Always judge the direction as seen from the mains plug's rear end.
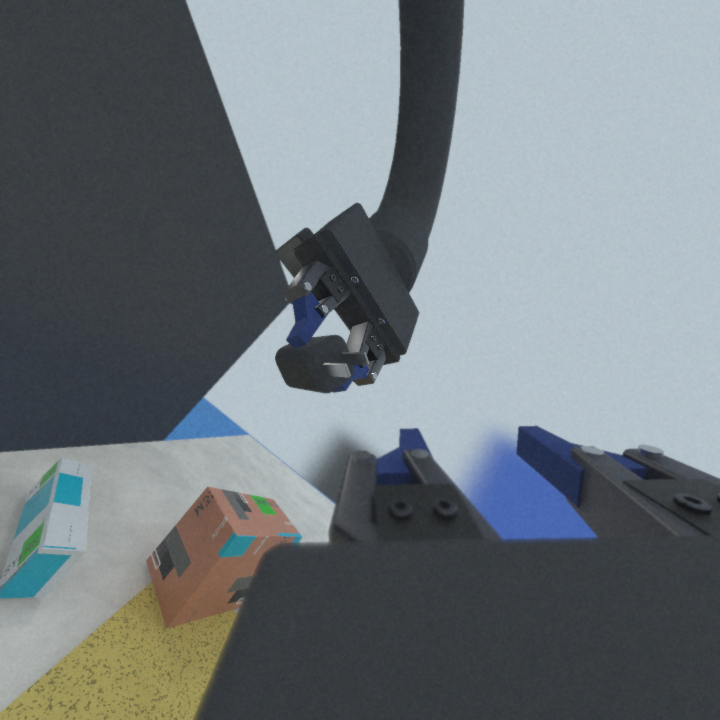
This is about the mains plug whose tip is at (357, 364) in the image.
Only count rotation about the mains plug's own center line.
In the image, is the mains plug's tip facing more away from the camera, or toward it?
Toward
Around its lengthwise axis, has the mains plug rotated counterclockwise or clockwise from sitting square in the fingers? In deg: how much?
Counterclockwise, 20°
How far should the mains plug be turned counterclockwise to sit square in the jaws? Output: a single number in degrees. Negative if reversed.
-20
